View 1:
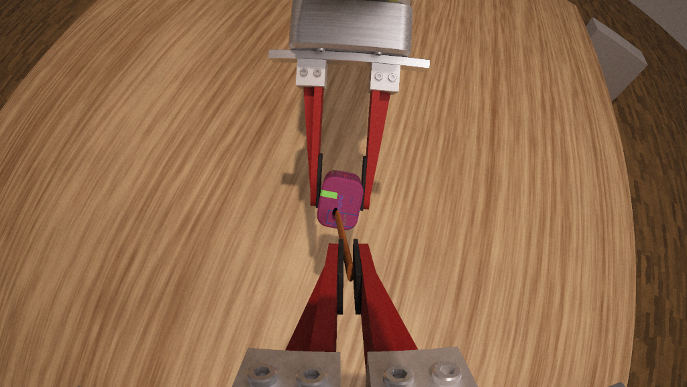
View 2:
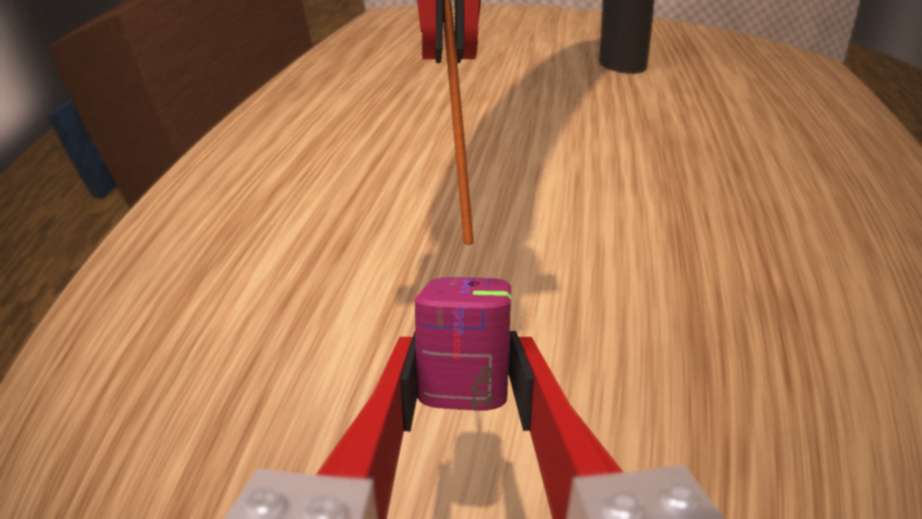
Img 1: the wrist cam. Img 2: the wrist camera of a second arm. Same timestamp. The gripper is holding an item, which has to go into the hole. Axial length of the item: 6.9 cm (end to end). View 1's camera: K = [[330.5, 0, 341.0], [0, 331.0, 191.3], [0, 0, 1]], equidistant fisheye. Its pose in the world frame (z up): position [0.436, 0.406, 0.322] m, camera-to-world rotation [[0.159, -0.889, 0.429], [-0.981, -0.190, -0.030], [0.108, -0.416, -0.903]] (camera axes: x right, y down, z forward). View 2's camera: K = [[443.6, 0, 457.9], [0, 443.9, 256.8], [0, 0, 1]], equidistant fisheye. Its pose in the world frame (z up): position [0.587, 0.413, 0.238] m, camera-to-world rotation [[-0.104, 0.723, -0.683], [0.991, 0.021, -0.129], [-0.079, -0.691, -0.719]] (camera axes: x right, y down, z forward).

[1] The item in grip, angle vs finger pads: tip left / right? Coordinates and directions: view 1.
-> Left
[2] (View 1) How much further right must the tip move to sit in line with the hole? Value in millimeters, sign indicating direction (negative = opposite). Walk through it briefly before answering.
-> Tip at (337, 216), hole at (334, 214)
Gap along the axis ≈ 11.6 mm
Pushed straight in, it lands at (338, 210)
Its miss has a component of 2.8 px right
Scale that way ≈ 1.72 px/mm
Offset = 2.8 / 1.72 = 1.6 mm
Answer: -1.6
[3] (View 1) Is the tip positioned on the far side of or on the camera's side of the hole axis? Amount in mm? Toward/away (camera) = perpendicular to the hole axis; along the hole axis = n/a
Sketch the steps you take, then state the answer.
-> View 1: tip at (337, 216), hole at (334, 214)
View 2: tip at (468, 243), hole at (474, 283)
Let g be the gap along the axis, d the offset away from view 1's camera, and s the offset to the right in view 1
s ≈ 1.6 mm
In view 1 it looks 0.9 mm out along the axis: 0.27 g + 0.96 d - 0.01 s = 0.9
In view 2 it looks 10.8 mm out along the axis: 0.98 g + 0.22 d = 10.8
Solving: g = 11.5 mm, d = -2.3 mm
Answer: 2.3 mm to the camera's side
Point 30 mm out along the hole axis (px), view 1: (333, 230)
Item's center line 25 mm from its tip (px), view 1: (341, 231)
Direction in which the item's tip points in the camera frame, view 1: [-0.08, -0.22, 0.97]
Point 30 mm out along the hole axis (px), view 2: (474, 175)
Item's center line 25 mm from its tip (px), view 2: (460, 151)
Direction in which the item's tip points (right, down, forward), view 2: [0.09, 0.98, 0.15]
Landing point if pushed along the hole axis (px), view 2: (468, 285)
